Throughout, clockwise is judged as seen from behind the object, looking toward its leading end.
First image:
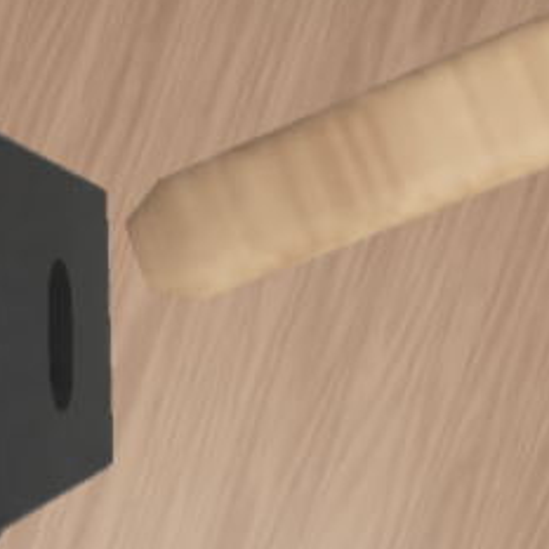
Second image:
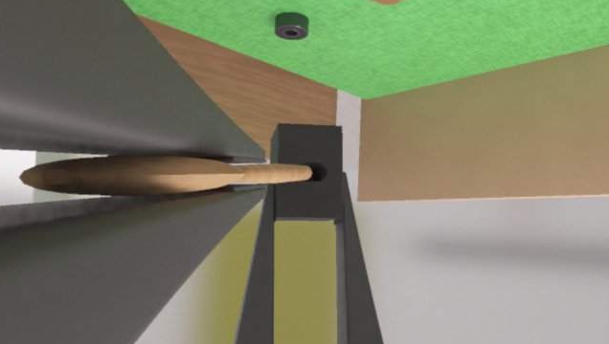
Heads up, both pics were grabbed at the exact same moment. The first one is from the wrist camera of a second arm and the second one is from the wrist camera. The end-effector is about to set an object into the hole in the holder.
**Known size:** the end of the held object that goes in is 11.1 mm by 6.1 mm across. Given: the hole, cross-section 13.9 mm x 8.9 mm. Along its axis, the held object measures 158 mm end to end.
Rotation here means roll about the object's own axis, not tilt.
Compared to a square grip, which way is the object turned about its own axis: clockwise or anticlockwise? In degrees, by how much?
0°
